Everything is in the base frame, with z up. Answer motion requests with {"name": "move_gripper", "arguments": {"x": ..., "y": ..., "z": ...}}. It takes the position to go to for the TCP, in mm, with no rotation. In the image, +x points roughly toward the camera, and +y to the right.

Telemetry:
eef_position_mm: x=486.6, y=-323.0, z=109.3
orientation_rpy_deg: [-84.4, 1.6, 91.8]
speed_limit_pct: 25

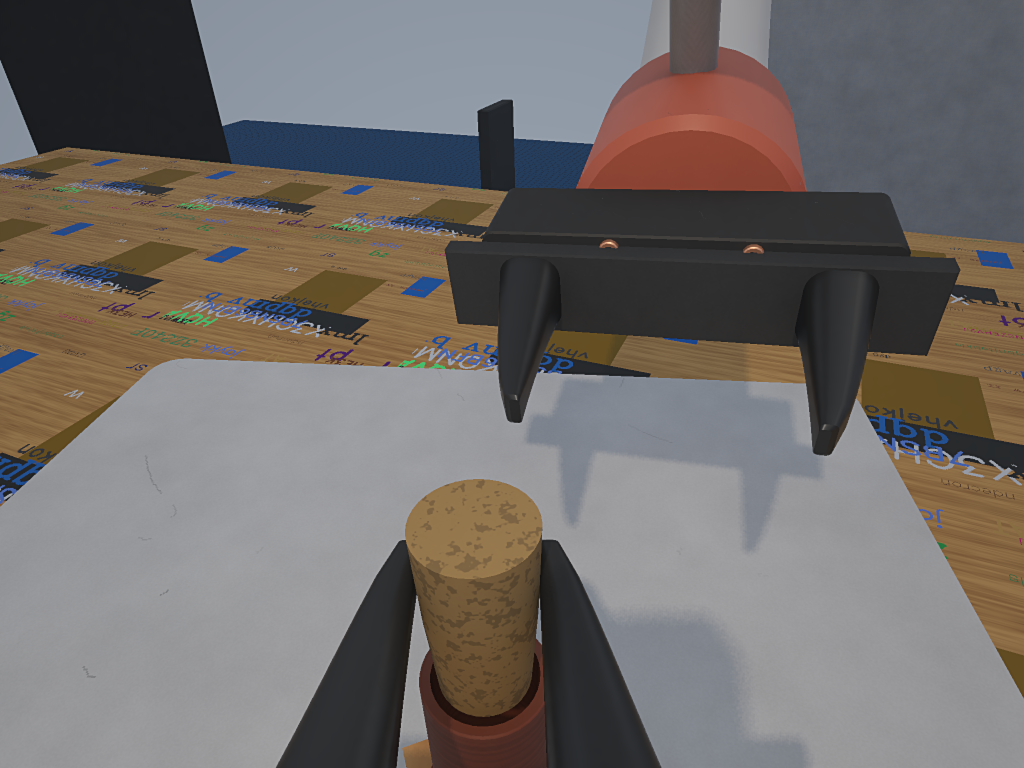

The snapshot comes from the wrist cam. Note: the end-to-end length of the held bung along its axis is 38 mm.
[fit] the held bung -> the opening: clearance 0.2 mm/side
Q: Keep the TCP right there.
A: {"name": "move_gripper", "arguments": {"x": 486.6, "y": -323.0, "z": 109.3}}
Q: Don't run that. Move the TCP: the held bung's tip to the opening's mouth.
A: {"name": "move_gripper", "arguments": {"x": 486.7, "y": -323.0, "z": 109.1}}
